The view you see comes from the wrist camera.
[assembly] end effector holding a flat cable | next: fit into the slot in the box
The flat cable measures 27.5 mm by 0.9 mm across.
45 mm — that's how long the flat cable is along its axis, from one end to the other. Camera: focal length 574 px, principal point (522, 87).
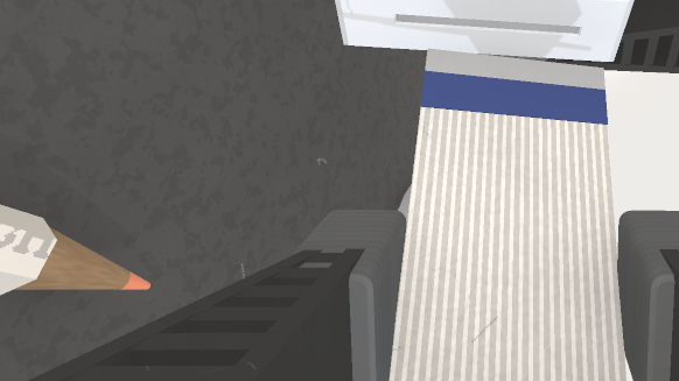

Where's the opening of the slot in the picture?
(488, 25)
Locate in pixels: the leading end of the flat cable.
(517, 60)
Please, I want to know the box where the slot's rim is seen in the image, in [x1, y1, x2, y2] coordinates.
[395, 15, 579, 35]
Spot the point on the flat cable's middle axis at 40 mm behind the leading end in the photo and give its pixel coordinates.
(511, 340)
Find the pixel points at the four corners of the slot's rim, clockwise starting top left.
(395, 15), (579, 28), (578, 35), (396, 22)
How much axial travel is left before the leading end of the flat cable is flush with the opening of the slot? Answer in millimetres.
4 mm
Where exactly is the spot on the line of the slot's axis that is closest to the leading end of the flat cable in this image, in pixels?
(487, 43)
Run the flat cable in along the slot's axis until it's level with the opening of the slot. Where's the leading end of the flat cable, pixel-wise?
(517, 42)
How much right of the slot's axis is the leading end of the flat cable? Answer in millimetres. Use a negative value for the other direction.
5
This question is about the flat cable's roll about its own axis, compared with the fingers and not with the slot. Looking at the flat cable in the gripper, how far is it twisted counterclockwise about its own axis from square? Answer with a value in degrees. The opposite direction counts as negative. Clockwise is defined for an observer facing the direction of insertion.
-9
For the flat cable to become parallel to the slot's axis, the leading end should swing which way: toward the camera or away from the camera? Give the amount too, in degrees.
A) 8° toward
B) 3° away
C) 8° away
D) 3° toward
C
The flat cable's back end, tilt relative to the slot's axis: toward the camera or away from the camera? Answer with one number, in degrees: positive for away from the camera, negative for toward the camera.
8
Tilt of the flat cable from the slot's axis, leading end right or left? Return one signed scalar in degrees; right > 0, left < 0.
1
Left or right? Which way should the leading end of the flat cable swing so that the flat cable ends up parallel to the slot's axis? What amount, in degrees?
Left, 1°
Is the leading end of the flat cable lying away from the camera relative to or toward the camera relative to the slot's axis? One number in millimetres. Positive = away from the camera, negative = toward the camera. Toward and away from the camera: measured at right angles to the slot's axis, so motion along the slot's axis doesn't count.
4
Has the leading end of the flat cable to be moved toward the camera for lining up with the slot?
Yes
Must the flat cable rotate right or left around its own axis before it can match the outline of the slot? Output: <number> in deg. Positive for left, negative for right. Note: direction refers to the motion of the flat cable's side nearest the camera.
5
